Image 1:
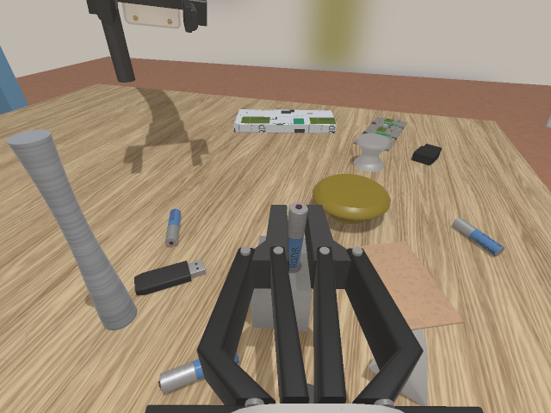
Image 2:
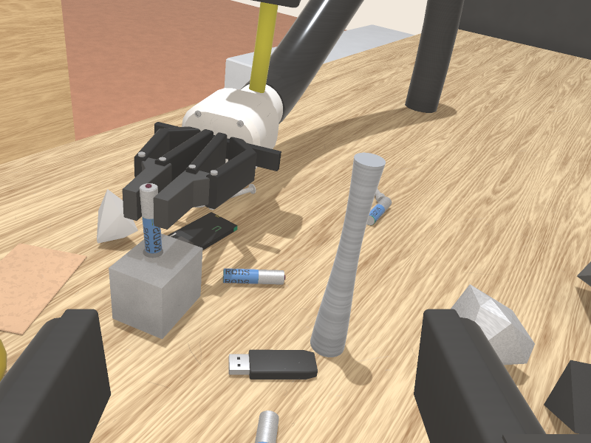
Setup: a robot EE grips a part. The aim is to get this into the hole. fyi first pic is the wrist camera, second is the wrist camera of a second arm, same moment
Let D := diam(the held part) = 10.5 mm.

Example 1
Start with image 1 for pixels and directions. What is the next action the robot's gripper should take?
Swing the part's tail end 4 degrees left, pivoting on its lower end. Then push it straight in.
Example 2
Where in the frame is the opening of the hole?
(291, 265)
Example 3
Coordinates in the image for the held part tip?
(291, 262)
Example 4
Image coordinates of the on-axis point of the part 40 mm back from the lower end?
(297, 213)
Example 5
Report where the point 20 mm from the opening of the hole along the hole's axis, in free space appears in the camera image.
(292, 242)
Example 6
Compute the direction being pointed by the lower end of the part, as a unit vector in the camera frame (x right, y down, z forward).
[-0.06, 0.80, 0.59]
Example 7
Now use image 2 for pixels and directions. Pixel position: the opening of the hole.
(153, 251)
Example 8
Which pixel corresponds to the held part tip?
(153, 249)
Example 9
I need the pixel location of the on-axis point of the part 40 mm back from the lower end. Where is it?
(149, 192)
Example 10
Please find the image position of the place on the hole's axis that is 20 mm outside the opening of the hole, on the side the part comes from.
(152, 225)
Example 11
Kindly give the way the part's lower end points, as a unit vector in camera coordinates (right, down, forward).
[-0.06, 0.86, 0.50]
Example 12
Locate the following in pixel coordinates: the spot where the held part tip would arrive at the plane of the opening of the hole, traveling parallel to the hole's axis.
(153, 252)
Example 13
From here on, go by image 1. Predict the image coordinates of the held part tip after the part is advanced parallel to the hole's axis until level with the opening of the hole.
(291, 265)
